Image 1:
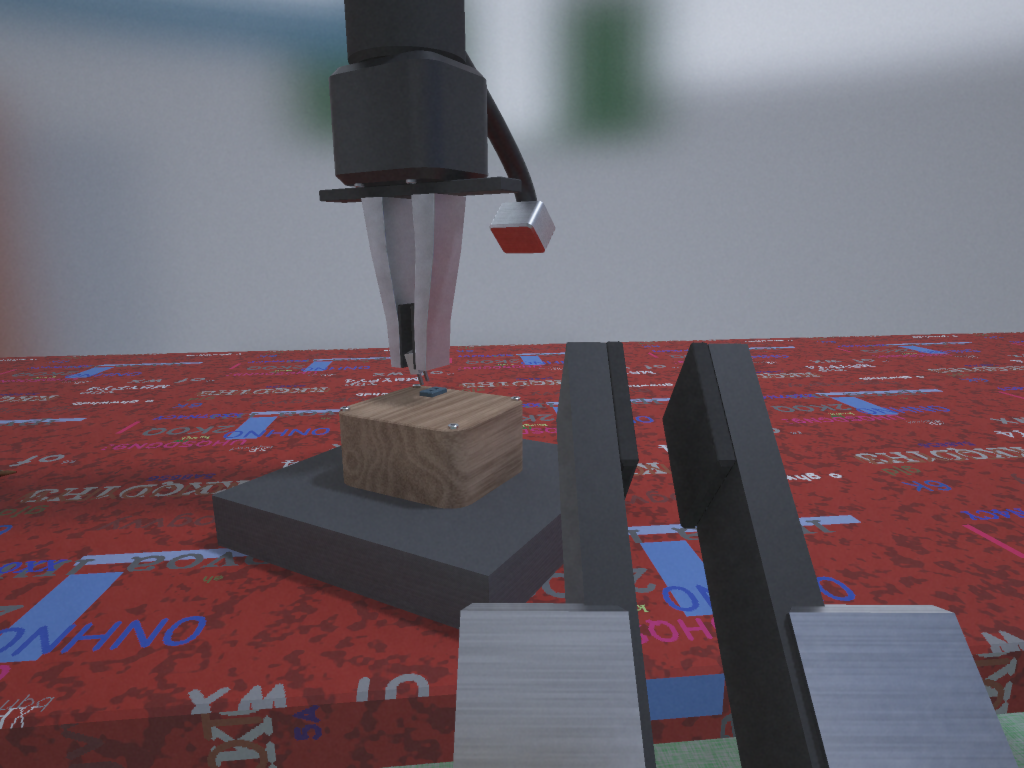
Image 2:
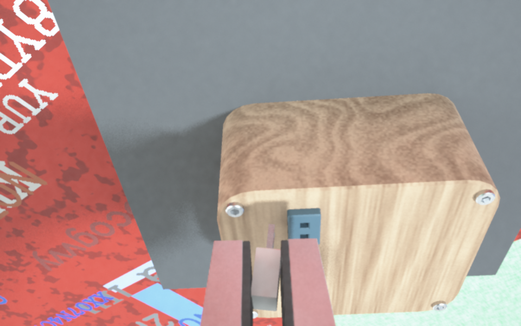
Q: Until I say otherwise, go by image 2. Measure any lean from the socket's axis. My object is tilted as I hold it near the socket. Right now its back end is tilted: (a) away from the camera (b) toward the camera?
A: a
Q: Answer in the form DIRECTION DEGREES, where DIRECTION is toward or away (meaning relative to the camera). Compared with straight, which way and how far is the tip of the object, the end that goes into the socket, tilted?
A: toward 13
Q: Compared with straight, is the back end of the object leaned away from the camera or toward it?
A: Away from the camera
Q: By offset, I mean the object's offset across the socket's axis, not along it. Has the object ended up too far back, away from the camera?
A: No
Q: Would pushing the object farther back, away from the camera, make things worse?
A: No
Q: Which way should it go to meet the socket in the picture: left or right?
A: Right
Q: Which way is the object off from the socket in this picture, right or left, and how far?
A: Left, 8.5 mm
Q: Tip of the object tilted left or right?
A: Right
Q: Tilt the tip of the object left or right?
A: Left
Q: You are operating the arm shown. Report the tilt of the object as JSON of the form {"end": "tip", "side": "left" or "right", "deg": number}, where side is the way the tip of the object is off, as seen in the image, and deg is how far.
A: {"end": "tip", "side": "right", "deg": 8}
